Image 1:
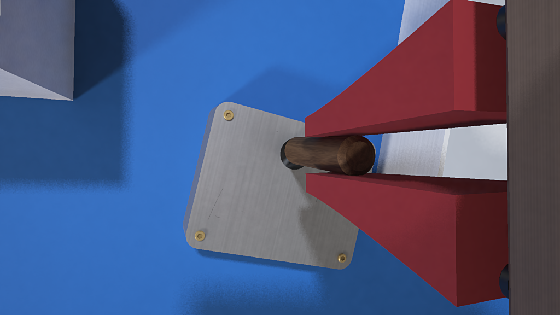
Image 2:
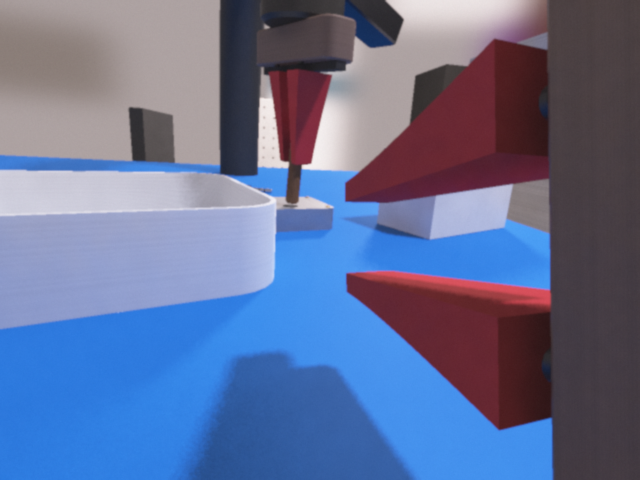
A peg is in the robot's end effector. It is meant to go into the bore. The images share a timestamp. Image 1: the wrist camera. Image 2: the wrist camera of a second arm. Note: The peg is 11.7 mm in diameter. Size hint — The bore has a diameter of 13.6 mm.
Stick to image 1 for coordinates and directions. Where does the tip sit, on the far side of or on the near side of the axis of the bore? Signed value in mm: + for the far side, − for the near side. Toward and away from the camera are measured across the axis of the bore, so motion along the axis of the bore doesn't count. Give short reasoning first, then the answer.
Image 1: tip at (296, 150), bore at (295, 154)
Image 2: tip at (291, 203), bore at (290, 205)
Let g be the gap along the axis, d the offset away from image 1's camera, and s the offset downward in image 1
s ≈ -1.6 mm
In image 1 it looks 0.5 mm out along the axis: 0.35 g + 0.94 d + 0.01 s = 0.5
In image 2 it looks 2.4 mm out along the axis: 0.98 g - 0.08 d + 0.16 s = 2.4
Solving: g = 2.7 mm, d = -0.4 mm
Final answer: -0.4
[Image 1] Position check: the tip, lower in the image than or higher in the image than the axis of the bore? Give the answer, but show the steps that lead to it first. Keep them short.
Tip at (296, 150), bore at (295, 154)
Gap along the axis ≈ 2.6 mm
Pushed straight in, it lands at (294, 150)
Its miss has a component of 3.6 px toward the top of the picture
Scale that way ≈ 2.31 px/mm
Offset = 3.6 / 2.31 = 1.6 mm
Final answer: Higher
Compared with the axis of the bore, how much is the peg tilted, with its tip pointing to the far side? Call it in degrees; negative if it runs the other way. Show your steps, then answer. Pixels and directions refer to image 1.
Tip at (296, 150)
50 mm back along its center line: (348, 155)
If it were straight, that would be at (356, 155)
The difference has a component of 8.5 px to the near side
At about 3.0 px/mm, that's 8.5 / 3.0 = 2.8 mm
Its rear end leans asin(2.8 / 50) = 3° that way, so its tip points to the far side
Final answer: 3
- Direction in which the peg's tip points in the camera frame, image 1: [-0.26, -0.05, 0.96]
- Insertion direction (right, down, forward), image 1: [-0.31, -0.05, 0.95]
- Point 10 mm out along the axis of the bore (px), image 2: (290, 194)
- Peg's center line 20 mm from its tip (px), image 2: (293, 180)
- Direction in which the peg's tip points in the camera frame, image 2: [-0.11, 0.97, 0.23]
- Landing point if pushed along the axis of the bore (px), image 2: (291, 206)
